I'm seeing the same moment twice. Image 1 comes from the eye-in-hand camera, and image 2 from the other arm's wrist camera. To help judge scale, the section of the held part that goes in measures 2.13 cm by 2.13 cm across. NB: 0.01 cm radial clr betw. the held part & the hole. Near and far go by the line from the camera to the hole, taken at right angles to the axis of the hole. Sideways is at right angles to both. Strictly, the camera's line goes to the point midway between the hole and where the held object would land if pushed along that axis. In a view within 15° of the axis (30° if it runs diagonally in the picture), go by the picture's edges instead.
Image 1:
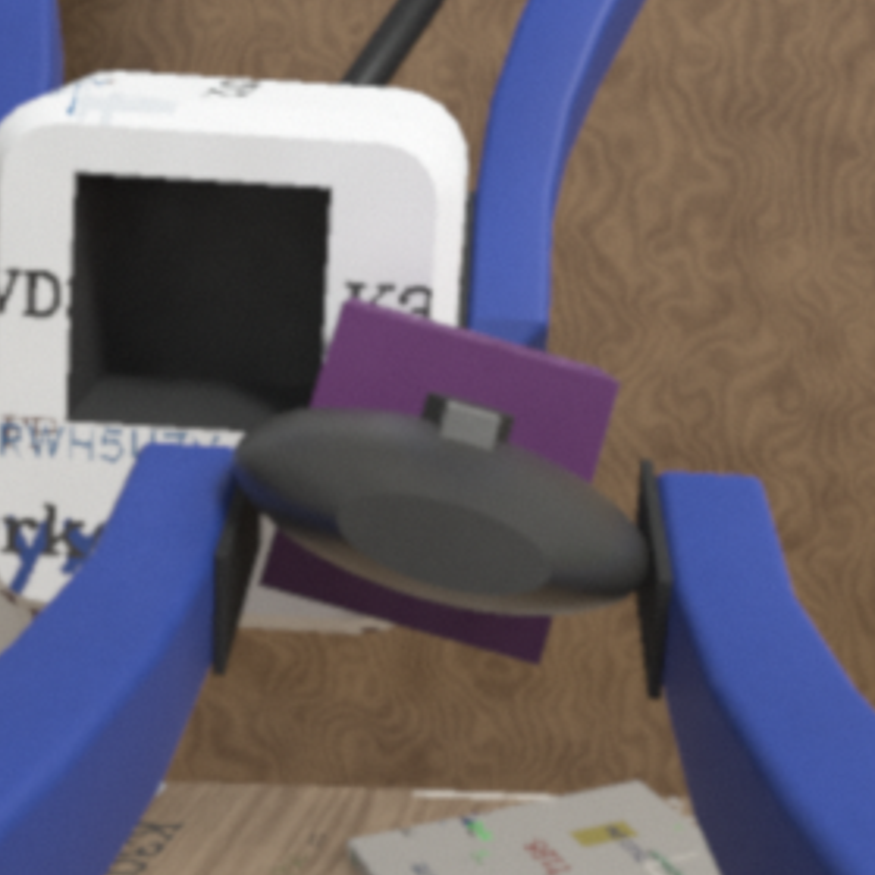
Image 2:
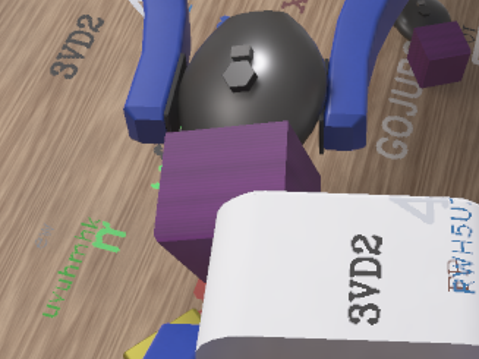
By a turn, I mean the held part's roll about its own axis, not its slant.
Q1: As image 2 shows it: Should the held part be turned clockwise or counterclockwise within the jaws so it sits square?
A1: Clockwise
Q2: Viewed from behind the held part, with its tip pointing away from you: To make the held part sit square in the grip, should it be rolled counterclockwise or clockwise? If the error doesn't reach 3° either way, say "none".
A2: Counterclockwise
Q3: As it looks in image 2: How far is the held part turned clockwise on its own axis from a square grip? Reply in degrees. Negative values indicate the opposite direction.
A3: -13
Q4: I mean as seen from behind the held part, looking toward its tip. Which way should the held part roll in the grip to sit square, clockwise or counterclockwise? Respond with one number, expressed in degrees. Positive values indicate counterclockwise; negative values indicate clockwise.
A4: 13
